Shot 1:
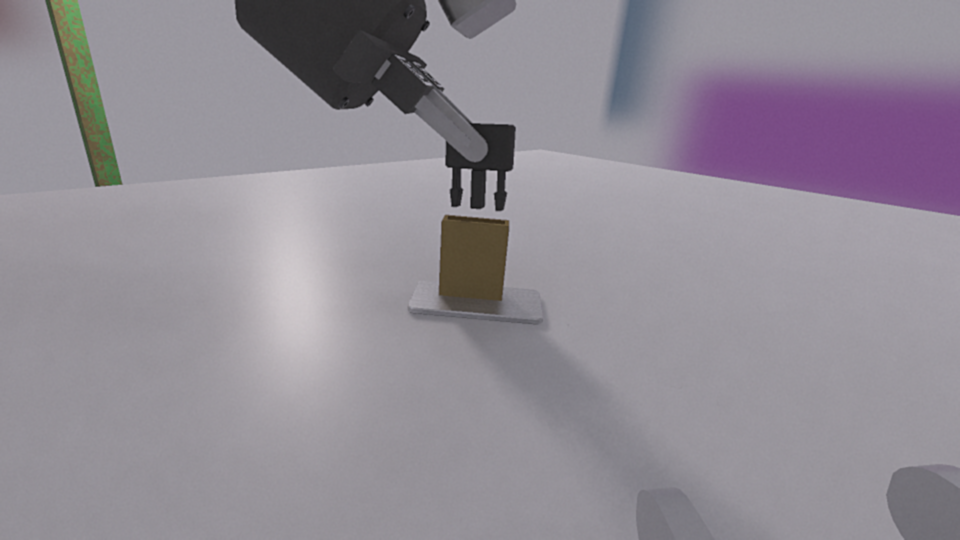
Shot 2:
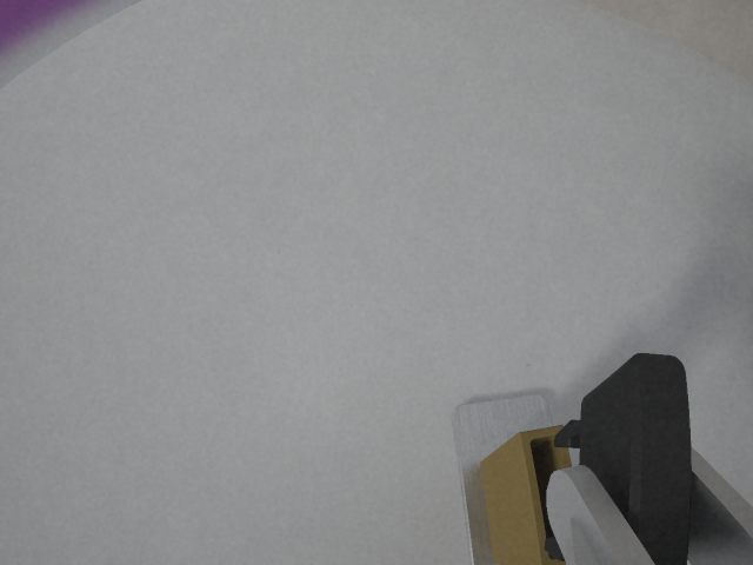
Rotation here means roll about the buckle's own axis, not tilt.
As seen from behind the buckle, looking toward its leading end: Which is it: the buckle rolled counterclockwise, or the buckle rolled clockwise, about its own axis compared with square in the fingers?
Clockwise

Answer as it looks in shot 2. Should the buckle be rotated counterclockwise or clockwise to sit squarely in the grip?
Counterclockwise

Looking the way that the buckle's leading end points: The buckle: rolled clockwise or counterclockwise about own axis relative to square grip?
Clockwise
